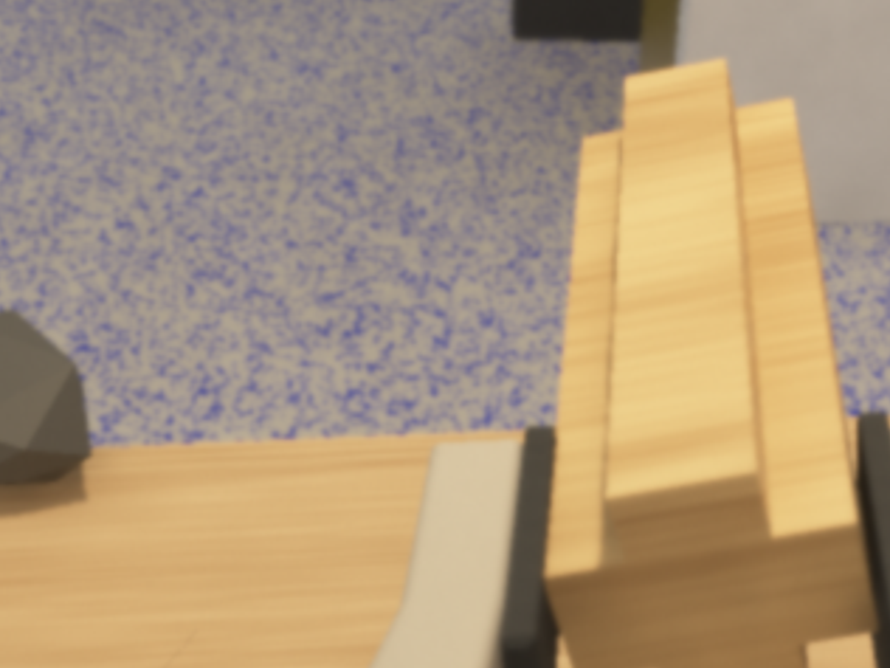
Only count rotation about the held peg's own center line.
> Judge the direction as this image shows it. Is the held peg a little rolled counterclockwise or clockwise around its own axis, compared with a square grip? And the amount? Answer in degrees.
counterclockwise, 10 deg
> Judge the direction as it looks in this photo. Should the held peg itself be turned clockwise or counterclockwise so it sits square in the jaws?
clockwise
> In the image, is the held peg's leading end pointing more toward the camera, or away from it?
away
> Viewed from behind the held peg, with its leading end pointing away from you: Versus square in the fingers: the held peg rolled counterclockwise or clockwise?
counterclockwise
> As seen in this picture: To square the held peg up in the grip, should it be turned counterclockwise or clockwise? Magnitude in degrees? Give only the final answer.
clockwise, 10 deg
